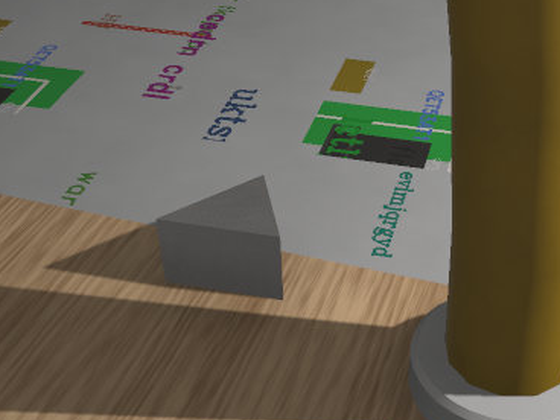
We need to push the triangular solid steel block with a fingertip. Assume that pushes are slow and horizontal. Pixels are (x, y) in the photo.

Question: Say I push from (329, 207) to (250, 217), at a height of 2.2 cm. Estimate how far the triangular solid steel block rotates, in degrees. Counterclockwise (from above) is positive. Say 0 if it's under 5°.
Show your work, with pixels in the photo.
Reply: In the photo, it goes mostly left.
The center of mass is at (236, 241).
The push's line passes above the center of mass.
Pushing left, above the center of mass, turns it counterclockwise.
Answer: 45
